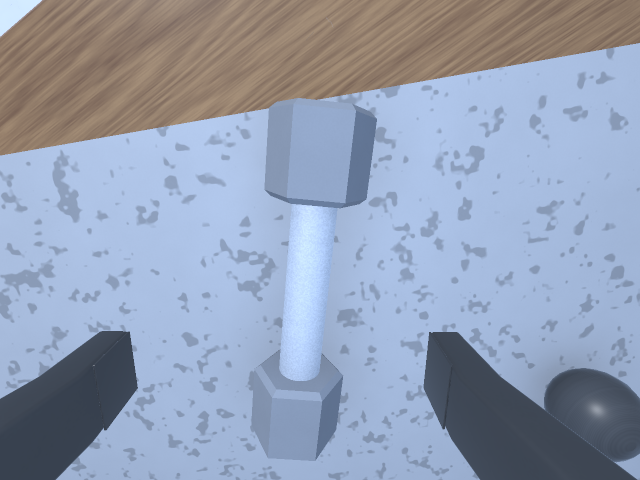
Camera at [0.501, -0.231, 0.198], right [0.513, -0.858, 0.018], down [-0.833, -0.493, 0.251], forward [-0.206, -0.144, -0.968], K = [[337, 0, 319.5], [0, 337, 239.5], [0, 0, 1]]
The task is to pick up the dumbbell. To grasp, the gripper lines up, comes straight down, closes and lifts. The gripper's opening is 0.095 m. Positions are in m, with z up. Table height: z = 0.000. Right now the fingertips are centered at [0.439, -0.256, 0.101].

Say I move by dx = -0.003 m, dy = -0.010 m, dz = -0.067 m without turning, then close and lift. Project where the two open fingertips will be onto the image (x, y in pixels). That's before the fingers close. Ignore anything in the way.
[215, 296] and [397, 296]

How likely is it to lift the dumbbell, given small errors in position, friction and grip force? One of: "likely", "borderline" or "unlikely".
unlikely
